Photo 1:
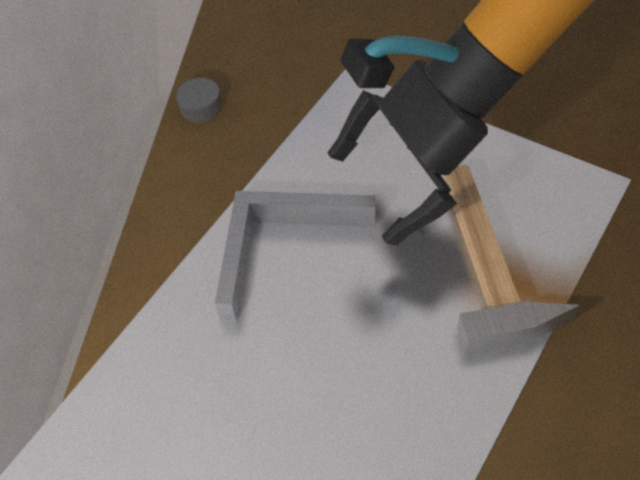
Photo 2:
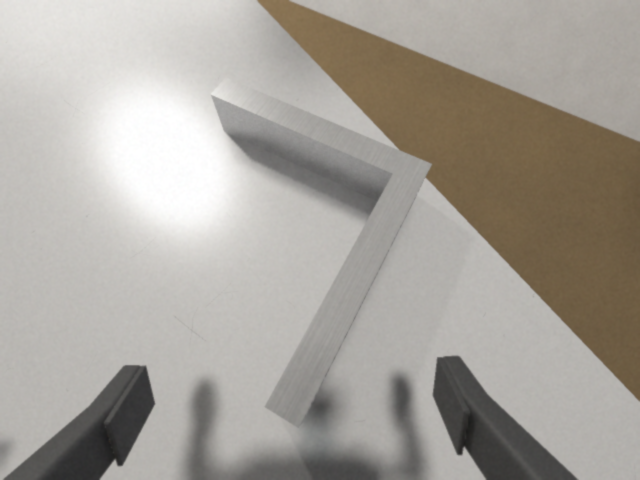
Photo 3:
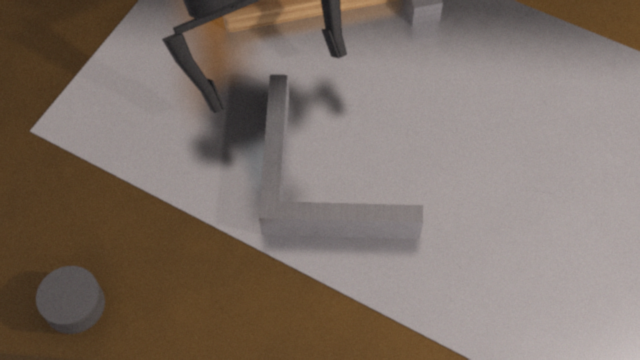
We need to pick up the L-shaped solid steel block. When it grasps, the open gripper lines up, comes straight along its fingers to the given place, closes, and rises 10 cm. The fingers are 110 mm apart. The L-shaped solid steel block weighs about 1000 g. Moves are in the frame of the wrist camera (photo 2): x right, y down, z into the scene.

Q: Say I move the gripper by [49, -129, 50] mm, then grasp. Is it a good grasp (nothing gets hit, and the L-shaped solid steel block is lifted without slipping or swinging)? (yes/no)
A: no

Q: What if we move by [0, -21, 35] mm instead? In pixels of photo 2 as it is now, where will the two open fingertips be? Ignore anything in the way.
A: [186, 311] and [411, 305]
